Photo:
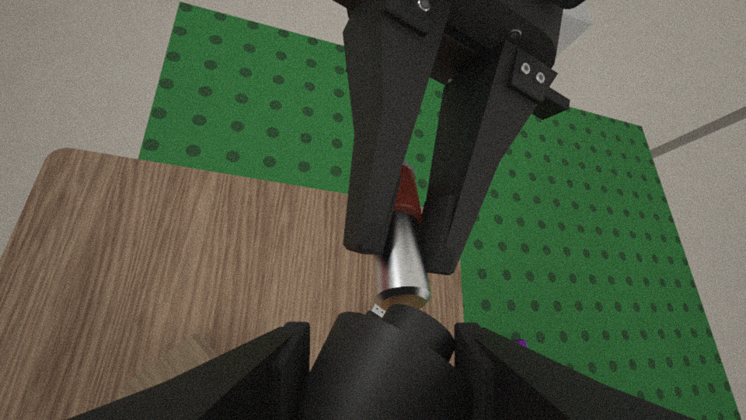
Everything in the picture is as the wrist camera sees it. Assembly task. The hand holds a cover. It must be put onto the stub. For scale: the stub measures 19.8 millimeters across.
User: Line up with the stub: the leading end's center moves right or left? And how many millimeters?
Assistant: 4.7 mm left

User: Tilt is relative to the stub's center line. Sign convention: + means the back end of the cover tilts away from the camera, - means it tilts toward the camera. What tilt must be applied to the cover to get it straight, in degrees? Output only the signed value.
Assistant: +7.6

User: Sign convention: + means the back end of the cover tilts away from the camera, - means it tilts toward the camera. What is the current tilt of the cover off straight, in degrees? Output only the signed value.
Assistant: -7.6

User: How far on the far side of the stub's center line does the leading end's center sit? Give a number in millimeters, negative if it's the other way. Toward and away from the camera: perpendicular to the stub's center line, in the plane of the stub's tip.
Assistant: -1.0

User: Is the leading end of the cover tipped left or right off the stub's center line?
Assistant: right

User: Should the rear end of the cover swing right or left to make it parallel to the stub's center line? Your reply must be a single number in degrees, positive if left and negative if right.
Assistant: -33.5

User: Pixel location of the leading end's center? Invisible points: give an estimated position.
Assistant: (420,327)

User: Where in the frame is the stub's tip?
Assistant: (403,304)

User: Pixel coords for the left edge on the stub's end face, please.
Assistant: (380,306)

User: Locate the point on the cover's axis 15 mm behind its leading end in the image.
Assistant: (398,370)

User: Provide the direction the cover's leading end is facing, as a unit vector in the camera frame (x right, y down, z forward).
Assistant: [0.51, -0.65, 0.56]

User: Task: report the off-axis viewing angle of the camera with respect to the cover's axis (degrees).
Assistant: 67.9

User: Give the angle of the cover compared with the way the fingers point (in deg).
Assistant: 55.2

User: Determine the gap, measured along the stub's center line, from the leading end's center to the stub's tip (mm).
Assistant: 8.8

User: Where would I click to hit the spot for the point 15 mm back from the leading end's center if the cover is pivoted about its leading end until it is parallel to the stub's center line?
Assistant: (427,378)

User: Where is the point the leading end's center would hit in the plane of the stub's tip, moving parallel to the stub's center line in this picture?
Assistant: (416,301)
